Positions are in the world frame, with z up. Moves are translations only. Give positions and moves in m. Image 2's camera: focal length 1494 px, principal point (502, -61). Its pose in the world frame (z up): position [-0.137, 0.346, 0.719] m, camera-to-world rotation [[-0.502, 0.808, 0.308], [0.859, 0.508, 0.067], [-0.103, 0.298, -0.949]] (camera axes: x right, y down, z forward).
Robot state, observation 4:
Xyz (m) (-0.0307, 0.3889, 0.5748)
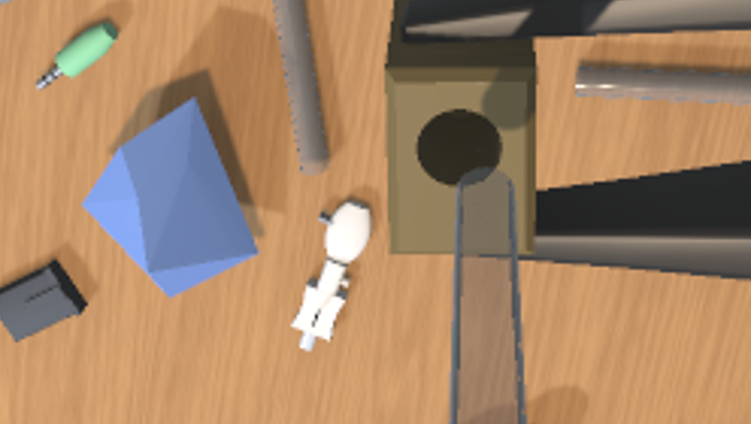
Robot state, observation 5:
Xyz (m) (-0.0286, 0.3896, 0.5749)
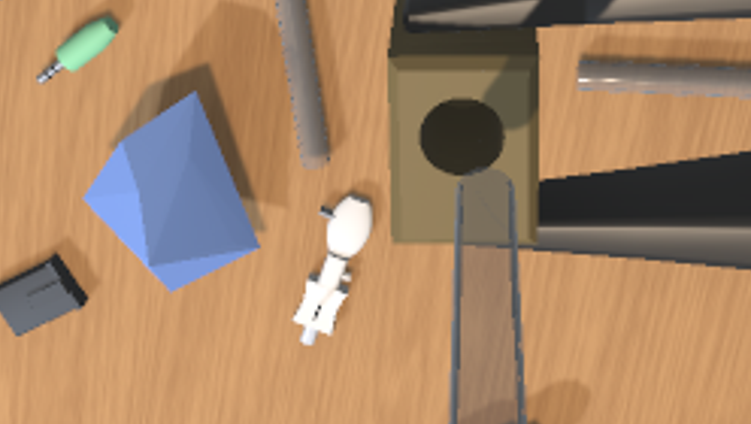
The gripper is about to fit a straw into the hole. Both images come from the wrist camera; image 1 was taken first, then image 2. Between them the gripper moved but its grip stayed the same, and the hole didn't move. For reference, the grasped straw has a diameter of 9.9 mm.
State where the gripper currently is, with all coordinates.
(-0.0286, 0.3896, 0.5749)

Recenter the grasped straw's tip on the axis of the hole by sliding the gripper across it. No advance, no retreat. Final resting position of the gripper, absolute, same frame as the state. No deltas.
(-0.0264, 0.3863, 0.5754)
